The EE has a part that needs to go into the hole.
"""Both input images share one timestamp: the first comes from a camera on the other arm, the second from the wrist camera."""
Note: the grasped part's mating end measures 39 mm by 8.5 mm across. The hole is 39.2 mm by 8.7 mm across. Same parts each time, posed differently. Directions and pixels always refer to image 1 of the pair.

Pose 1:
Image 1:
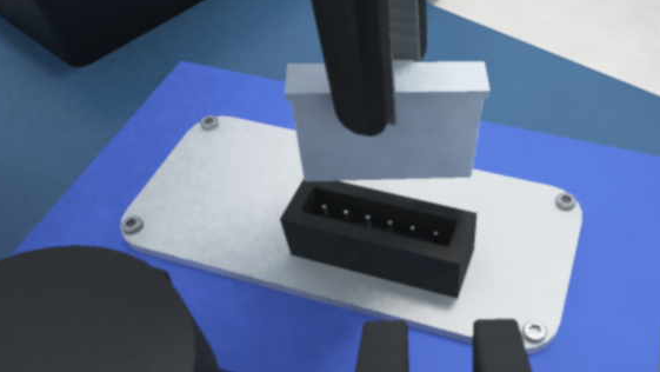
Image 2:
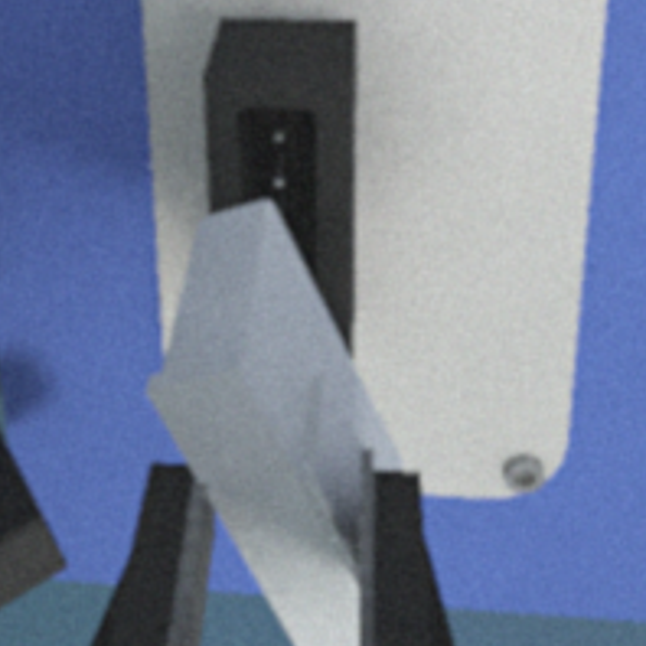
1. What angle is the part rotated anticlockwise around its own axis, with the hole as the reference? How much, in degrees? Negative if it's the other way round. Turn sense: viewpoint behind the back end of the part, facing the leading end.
21.7
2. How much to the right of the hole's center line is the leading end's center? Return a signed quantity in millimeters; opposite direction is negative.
3.5
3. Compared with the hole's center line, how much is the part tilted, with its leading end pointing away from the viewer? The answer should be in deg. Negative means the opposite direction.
1.7
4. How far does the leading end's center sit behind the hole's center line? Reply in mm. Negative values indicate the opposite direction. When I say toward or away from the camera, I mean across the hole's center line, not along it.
2.9

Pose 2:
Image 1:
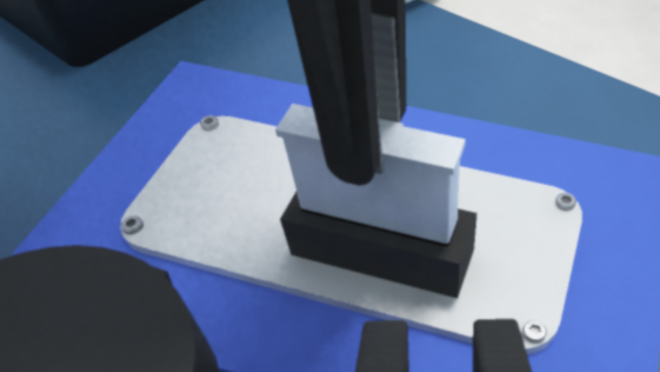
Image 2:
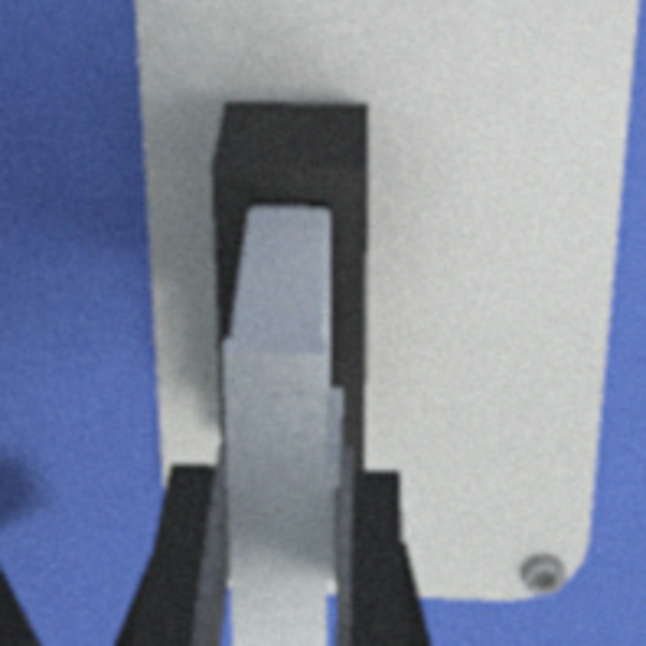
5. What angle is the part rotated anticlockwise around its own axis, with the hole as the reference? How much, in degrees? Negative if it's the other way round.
0.0
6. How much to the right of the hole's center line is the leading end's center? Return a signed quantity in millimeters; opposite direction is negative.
0.0
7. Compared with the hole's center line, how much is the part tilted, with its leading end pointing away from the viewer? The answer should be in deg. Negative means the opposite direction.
0.0
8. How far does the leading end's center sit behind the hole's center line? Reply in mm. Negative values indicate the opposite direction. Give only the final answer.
0.0

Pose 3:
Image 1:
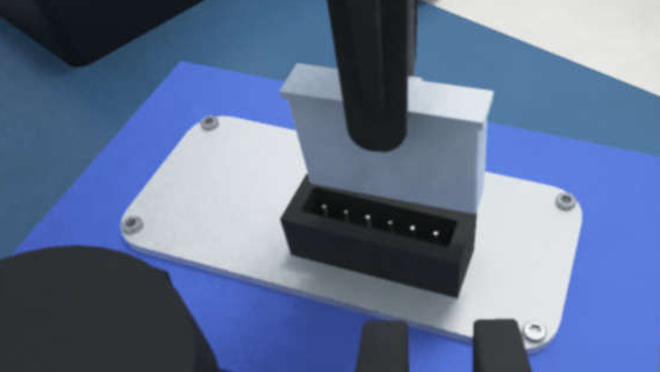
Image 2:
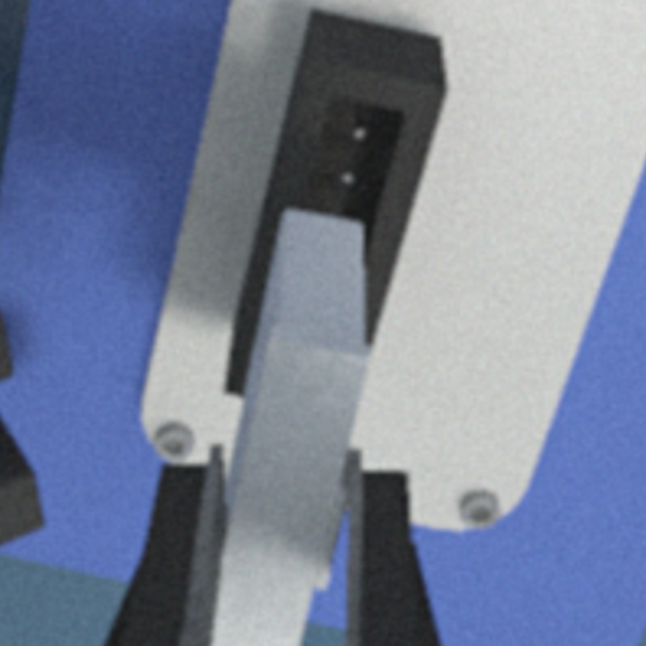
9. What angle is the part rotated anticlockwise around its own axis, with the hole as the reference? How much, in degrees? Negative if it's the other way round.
1.8
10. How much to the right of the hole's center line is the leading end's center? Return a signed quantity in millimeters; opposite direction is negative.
4.8
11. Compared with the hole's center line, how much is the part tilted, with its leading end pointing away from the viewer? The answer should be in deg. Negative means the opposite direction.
-0.7
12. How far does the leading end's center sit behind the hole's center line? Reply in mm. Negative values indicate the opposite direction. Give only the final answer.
-5.1
